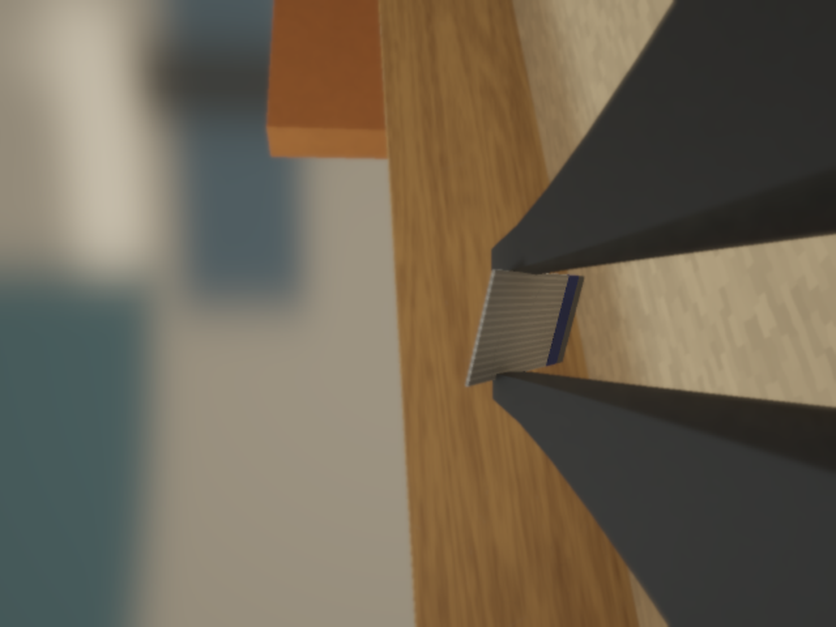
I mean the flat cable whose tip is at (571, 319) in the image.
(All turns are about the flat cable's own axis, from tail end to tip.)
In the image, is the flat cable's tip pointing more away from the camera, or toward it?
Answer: away

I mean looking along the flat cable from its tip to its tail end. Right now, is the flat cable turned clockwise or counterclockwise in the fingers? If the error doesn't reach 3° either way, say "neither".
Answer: counterclockwise
